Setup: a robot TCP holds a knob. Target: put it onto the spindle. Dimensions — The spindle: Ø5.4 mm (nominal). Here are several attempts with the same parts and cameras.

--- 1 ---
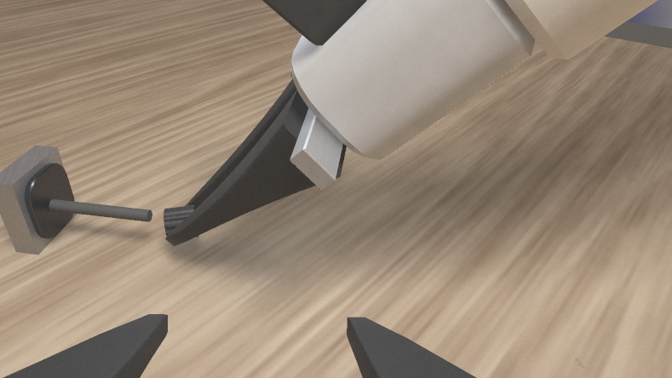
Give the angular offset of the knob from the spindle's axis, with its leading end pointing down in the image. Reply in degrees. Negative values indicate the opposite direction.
14
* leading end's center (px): [167, 224]

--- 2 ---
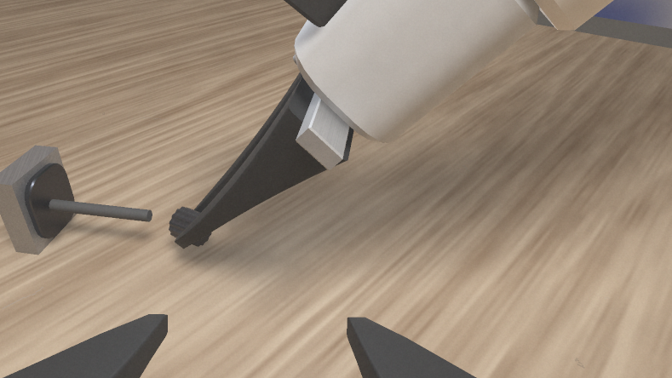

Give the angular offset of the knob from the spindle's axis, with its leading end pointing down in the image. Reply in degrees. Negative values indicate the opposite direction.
-12
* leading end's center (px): [179, 221]

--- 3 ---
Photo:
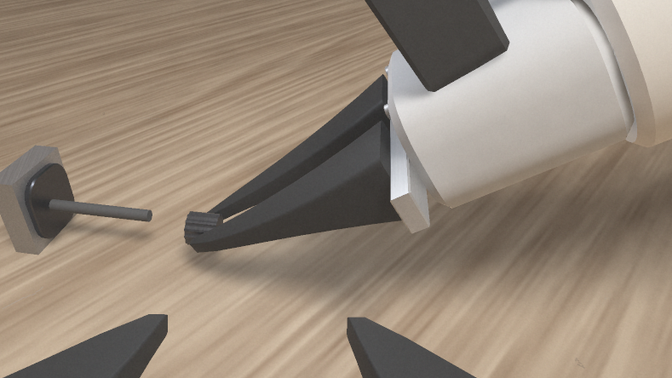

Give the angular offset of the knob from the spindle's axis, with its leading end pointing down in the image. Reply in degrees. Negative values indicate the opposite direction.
1
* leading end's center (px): [189, 227]

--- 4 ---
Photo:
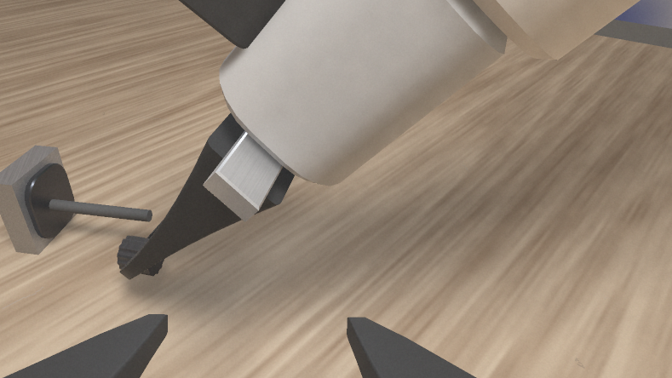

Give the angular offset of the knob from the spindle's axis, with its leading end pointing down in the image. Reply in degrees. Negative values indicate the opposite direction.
-3
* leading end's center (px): [126, 252]

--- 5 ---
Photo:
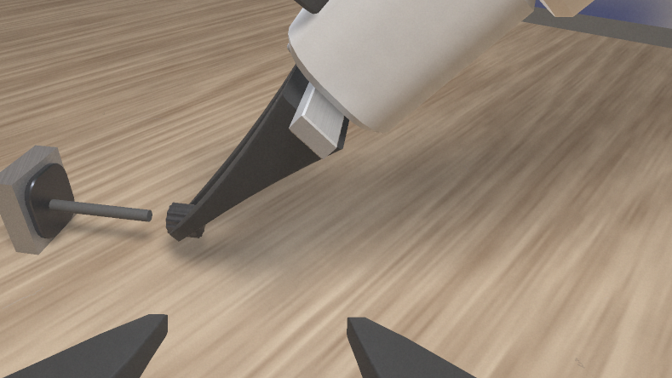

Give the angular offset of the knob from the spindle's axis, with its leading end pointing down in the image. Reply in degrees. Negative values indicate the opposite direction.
0
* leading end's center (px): [172, 218]

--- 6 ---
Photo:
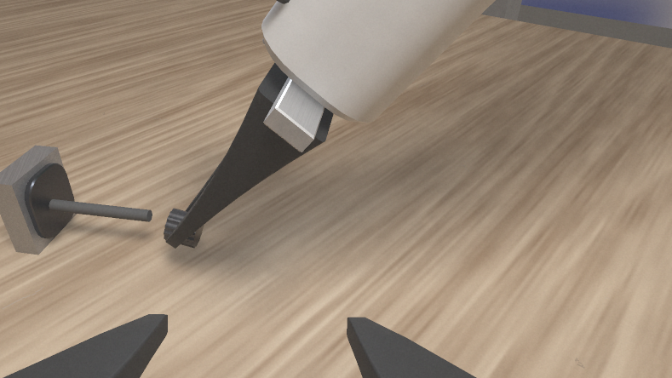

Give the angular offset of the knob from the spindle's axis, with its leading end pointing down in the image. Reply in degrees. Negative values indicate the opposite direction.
-9
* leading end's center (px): [169, 224]

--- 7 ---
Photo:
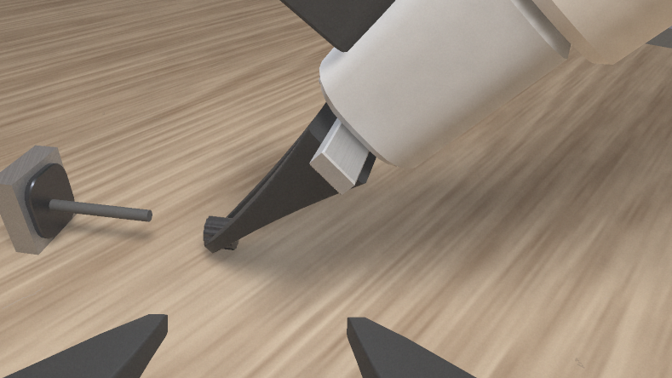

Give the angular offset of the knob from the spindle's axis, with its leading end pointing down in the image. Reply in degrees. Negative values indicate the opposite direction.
0
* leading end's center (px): [208, 231]

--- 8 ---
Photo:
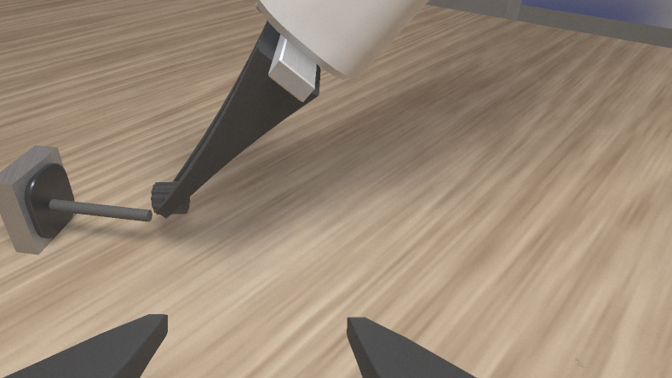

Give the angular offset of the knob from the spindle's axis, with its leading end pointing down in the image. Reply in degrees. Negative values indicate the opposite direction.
7
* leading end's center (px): [156, 198]
